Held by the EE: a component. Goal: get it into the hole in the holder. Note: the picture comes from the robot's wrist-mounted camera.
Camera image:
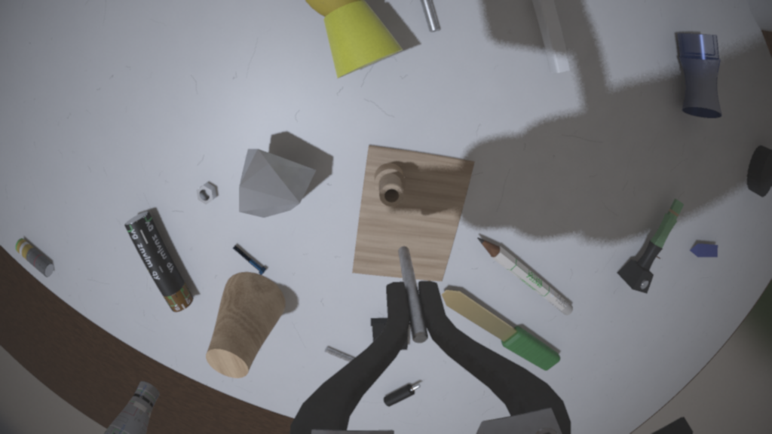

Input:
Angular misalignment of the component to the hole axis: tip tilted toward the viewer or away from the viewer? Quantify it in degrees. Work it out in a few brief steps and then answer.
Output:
If it were straight, the component would be seen about 32° from end-on
It's seen about 30° from end-on
Its tail end leans 32 - 30 = 2° toward the viewer, so its tip points away from the viewer
Answer: 2 degrees away
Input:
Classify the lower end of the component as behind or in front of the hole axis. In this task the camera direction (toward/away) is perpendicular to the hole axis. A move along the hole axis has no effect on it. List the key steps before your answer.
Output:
Tip at (403, 250), hole at (391, 195)
Gap along the axis ≈ 9.0 mm
Pushed straight in, it lands at (401, 239)
Its miss has a component of 45.1 px away from the viewer
Scale that way ≈ 2.08 px/mm
Offset = 45.1 / 2.08 = 21.7 mm
Answer: Behind
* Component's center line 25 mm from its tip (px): (410, 284)
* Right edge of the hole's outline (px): (399, 194)
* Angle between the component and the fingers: 2 degrees
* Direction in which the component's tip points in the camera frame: [-0.05, -0.40, 0.91]
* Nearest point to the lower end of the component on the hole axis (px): (392, 204)
